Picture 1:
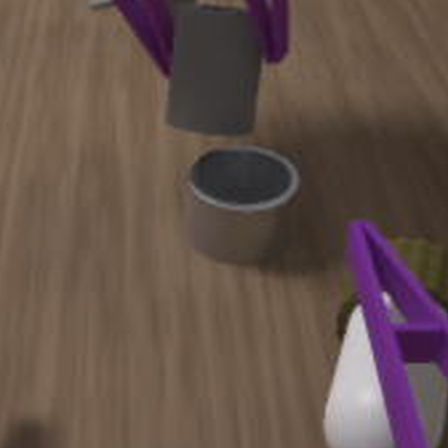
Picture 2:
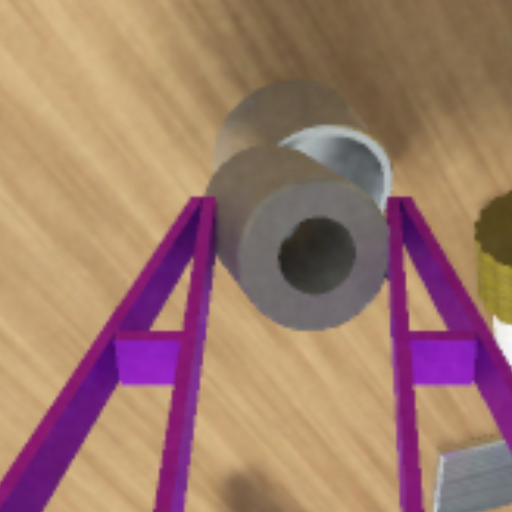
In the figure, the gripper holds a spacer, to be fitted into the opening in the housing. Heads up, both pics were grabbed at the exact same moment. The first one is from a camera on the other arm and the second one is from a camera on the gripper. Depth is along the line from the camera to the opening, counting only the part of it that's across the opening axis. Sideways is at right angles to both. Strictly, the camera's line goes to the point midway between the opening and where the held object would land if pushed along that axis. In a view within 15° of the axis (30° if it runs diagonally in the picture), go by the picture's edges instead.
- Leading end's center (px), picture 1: (209, 126)
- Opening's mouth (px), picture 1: (243, 175)
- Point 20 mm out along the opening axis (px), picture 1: (248, 98)
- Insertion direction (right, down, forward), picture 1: [0.00, 0.79, 0.61]
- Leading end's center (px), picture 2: (269, 212)
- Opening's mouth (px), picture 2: (319, 197)
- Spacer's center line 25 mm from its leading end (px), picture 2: (313, 252)
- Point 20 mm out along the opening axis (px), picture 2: (368, 269)
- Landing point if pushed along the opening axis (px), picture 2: (253, 185)
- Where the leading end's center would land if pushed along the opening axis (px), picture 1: (208, 154)
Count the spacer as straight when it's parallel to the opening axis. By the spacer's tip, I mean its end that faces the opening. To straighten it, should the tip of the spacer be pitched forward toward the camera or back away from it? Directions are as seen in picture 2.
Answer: The tip should be pitched forward toward the camera.
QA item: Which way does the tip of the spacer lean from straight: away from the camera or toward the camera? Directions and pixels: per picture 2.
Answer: The tip leans 21° away from the camera.
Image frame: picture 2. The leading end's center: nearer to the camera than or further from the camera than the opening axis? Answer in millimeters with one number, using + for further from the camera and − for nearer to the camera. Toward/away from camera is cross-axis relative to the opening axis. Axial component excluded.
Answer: -8.8
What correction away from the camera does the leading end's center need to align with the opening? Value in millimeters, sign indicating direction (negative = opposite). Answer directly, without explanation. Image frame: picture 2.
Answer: 8.8
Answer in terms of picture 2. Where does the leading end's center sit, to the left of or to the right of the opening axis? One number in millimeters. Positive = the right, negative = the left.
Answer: -7.6
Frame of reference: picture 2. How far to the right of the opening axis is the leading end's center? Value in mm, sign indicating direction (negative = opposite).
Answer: -7.6
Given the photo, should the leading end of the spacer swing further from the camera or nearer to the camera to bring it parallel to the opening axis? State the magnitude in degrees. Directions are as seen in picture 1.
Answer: Further, 21 degrees
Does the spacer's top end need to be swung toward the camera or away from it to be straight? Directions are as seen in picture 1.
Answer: The top end needs to be swung toward the camera.
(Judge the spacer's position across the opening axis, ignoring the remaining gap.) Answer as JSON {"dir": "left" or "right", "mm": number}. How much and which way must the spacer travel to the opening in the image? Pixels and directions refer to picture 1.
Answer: {"dir": "right", "mm": 8.3}
